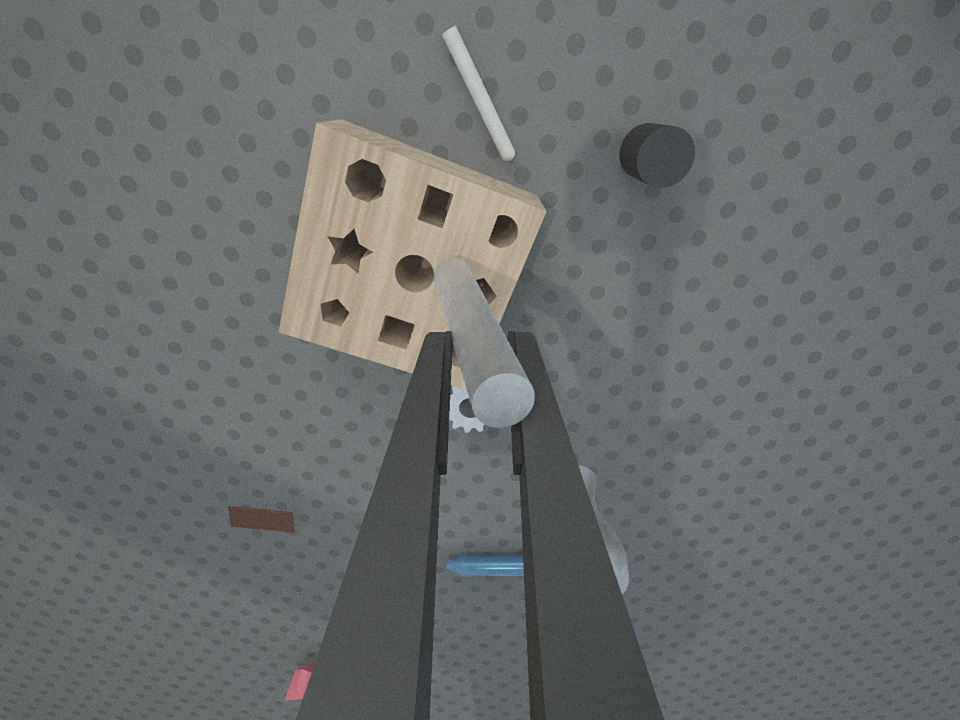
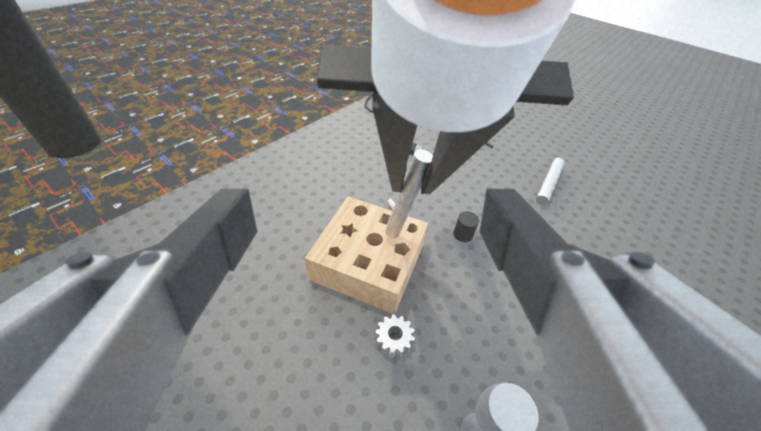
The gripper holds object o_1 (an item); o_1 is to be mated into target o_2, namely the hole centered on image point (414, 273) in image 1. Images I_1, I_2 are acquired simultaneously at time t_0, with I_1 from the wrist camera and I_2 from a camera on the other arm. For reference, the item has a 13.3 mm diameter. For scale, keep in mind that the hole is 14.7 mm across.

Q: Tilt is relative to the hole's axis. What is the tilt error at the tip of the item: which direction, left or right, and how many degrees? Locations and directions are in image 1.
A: Left, 10°
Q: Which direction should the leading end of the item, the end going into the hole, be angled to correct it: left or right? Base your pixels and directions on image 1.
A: right
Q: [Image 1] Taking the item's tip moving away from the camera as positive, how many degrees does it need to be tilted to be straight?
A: -3°
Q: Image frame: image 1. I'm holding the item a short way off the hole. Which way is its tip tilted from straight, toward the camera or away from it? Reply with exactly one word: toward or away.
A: away
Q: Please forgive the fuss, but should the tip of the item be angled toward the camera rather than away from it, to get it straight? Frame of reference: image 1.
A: Yes
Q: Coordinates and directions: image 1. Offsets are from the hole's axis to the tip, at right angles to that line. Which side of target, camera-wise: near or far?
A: Near.
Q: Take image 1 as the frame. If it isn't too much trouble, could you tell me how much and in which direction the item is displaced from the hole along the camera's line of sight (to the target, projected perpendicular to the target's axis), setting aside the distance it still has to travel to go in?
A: 6.4 mm toward the camera
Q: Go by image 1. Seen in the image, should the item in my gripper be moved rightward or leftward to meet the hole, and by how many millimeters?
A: Leftward, 13.4 mm
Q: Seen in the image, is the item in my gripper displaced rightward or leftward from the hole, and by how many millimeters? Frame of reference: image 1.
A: Rightward, 13.4 mm
